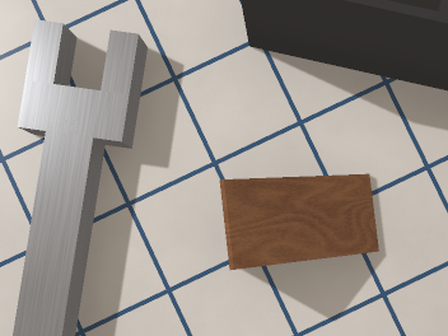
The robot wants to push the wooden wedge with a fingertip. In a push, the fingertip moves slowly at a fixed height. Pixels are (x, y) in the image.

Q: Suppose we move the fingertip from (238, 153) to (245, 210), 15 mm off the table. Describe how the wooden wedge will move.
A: It slides, and turns counterclockwise by about 25° (seen from above).
